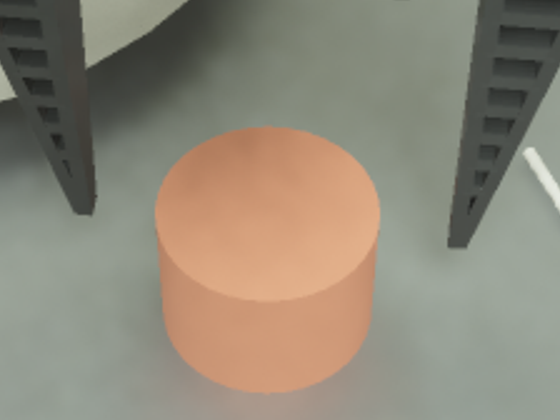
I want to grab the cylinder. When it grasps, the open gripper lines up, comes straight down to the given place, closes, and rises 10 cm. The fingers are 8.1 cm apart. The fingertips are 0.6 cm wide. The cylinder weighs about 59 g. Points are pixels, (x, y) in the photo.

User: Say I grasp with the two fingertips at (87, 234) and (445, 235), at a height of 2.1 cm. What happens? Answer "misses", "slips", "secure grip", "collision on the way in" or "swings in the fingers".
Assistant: secure grip
